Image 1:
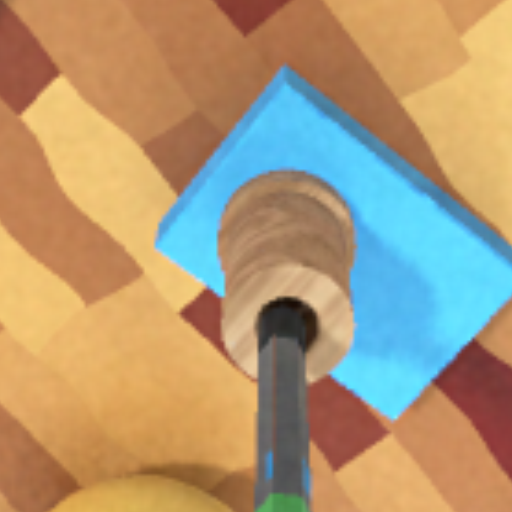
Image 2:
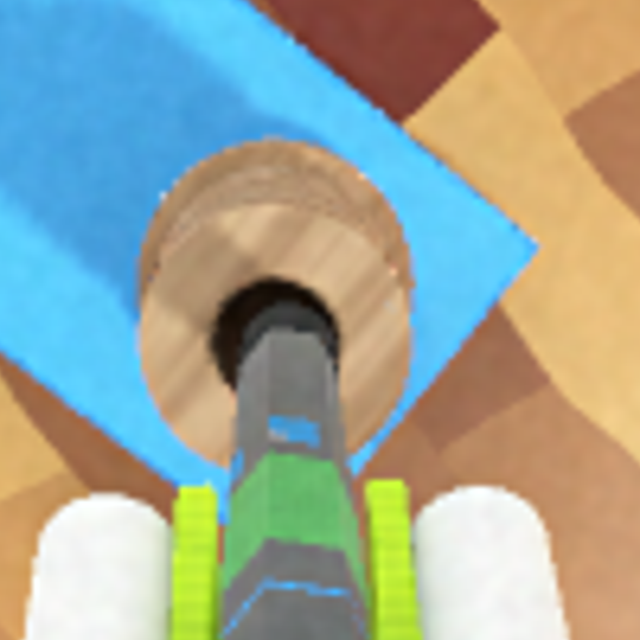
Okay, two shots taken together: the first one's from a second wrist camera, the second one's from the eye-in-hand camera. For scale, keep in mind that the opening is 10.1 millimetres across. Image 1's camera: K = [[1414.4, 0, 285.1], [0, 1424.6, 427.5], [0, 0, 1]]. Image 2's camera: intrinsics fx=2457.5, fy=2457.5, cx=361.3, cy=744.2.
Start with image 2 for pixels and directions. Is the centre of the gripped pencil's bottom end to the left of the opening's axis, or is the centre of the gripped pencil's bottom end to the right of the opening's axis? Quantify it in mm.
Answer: Right, 1.0 mm

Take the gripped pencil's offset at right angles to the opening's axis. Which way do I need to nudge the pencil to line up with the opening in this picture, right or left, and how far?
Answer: Left, 1.0 mm

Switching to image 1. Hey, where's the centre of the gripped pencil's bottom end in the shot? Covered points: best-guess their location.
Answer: [281, 325]

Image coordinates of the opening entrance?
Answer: [288, 327]

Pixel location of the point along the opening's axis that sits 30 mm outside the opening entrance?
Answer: [289, 414]

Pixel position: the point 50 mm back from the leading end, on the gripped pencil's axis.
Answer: [283, 484]

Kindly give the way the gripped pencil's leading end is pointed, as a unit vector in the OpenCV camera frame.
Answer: [-0.01, -0.48, 0.88]

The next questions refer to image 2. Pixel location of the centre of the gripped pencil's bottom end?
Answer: [288, 349]

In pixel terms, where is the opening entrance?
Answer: [275, 344]

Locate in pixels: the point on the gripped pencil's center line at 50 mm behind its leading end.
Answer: [292, 483]

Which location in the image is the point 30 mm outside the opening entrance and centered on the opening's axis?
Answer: [275, 414]

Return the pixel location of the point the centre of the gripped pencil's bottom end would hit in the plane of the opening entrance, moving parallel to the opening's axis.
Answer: [288, 349]

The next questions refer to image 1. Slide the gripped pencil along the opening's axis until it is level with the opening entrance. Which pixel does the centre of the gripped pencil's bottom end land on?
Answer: [281, 325]
